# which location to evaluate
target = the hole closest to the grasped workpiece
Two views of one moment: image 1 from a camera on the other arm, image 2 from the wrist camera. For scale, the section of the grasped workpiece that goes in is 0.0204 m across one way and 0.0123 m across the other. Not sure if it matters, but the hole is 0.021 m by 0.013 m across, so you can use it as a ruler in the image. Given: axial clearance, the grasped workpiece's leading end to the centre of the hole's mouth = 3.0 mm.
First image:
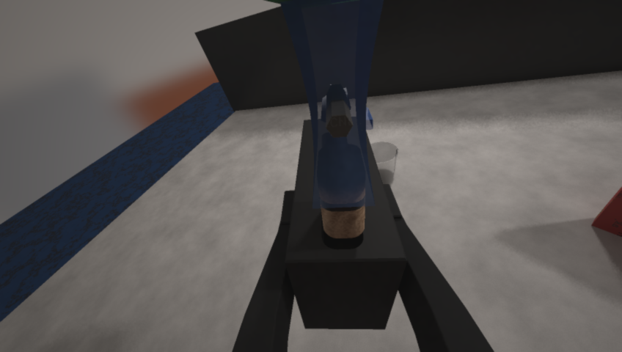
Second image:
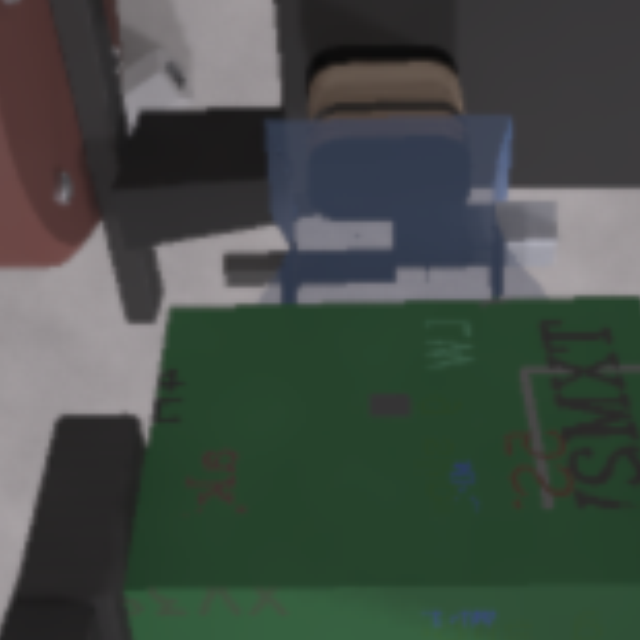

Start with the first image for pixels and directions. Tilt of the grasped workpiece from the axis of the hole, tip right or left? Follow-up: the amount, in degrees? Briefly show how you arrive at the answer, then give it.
Tip at (342, 214)
50 mm back along its center line: (332, 35)
If it were straight, that would be at (342, 37)
The difference has a component of 9.4 px left
At about 5.19 px/mm, that's 9.4 / 5.19 = 1.8 mm
Its back end leans asin(1.8 / 50) = 2° that way, so its tip points right
Final answer: right, 2 deg
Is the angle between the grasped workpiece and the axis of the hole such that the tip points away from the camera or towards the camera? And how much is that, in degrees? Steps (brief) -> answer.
If it were straight, the grasped workpiece would be seen about 41° from end-on
It's seen about 45° from end-on
Its back end leans 45 - 41 = 4° away from the camera, so its tip points towards the camera
Final answer: towards, 4 deg
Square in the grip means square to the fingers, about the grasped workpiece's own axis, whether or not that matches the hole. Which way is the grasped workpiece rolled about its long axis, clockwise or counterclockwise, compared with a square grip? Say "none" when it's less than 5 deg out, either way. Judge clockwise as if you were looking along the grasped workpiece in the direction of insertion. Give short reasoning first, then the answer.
Across its tip, its midline runs from (324, 215) to (361, 213)
Square in the fingers, that would run from (324, 215) to (361, 213)
So it's rolled about 0°
Final answer: none
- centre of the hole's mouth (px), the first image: (341, 221)
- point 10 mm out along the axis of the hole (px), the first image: (340, 200)
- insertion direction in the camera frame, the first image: [0.09, 0.77, 0.63]
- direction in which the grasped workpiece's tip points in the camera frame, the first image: [0.12, 0.82, 0.57]
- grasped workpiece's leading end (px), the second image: (383, 102)
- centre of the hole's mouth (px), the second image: (381, 87)
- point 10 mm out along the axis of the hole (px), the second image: (378, 125)
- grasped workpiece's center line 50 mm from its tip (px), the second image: (399, 326)
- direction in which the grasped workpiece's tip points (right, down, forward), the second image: [0.03, -0.63, 0.77]
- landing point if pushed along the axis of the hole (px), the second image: (384, 91)
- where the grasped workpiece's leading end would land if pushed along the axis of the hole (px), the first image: (342, 220)
